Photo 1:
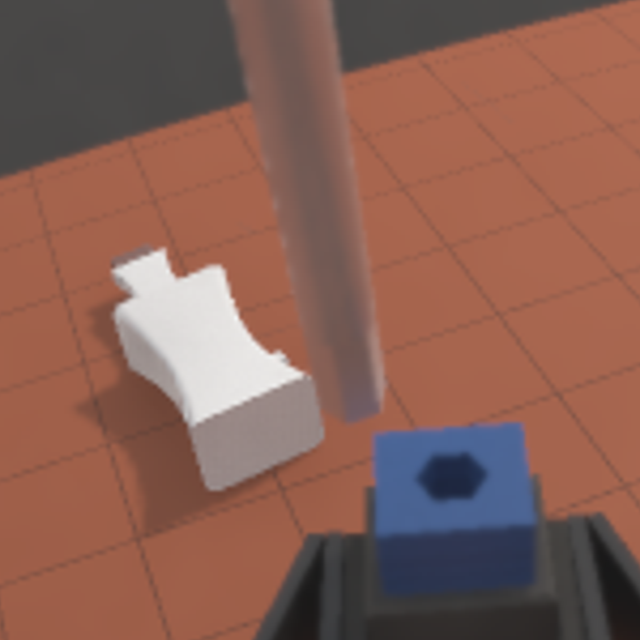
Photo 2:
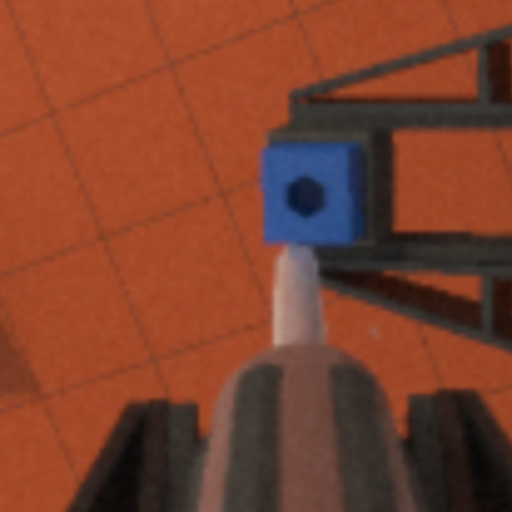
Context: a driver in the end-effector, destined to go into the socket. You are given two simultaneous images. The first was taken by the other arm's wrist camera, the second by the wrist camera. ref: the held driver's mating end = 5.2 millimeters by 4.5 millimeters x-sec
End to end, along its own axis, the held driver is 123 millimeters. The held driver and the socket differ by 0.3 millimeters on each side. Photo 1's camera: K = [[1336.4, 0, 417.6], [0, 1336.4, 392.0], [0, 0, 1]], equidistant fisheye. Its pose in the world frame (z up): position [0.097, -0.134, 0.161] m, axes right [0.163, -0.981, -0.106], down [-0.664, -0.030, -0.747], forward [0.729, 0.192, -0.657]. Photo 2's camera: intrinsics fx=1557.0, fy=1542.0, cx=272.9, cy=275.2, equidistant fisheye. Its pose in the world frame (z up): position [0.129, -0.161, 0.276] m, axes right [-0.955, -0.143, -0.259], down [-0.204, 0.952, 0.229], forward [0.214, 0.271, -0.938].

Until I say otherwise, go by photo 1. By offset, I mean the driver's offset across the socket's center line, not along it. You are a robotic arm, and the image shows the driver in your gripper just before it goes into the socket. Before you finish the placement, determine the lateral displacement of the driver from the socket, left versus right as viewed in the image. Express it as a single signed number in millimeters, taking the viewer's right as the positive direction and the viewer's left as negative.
-7 mm
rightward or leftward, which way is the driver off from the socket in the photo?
leftward
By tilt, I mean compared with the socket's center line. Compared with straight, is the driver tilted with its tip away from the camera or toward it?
It's tilted with its tip away from the camera.
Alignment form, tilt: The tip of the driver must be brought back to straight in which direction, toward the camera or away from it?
The tip must be brought back 14° toward the camera.
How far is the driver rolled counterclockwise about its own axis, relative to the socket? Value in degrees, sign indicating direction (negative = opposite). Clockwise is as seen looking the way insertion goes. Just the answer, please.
+20
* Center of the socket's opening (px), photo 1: (451, 476)
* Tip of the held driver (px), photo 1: (353, 398)
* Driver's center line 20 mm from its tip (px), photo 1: (319, 217)
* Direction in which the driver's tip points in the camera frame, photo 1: [0.07, 0.56, 0.83]
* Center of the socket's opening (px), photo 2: (305, 196)
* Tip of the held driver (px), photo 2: (296, 262)
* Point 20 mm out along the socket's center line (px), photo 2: (264, 221)
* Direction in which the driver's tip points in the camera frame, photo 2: [0.01, -0.20, 0.98]
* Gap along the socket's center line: 10 mm
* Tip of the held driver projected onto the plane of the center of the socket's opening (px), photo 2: (315, 248)
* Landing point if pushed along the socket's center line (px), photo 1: (366, 492)
